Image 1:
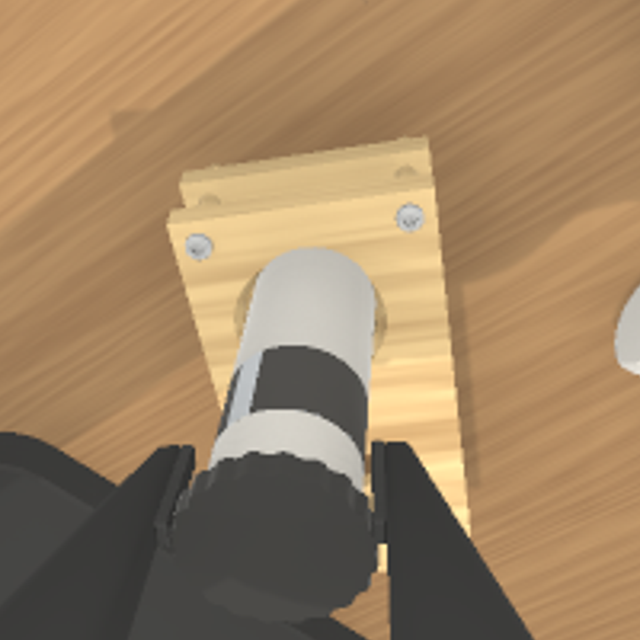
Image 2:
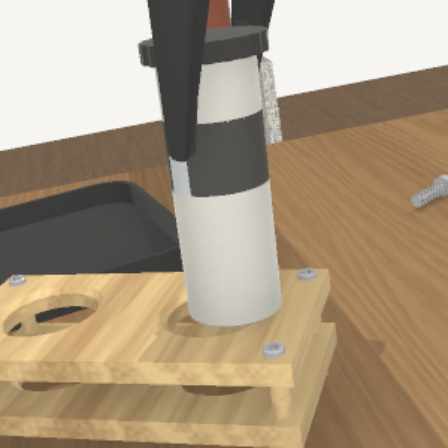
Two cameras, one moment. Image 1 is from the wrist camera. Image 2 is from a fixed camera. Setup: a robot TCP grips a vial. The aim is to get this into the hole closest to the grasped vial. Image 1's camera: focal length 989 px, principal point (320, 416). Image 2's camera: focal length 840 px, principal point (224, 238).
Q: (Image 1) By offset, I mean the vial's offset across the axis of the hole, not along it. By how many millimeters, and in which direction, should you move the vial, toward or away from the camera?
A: 6.7 mm away from the camera
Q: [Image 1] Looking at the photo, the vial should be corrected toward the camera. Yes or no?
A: No
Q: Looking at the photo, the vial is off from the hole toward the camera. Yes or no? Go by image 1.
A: Yes
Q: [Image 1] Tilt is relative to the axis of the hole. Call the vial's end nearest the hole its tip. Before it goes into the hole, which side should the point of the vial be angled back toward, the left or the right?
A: It should be angled back toward the left.
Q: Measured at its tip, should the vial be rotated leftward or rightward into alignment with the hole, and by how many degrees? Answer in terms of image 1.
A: Leftward, 2.9°
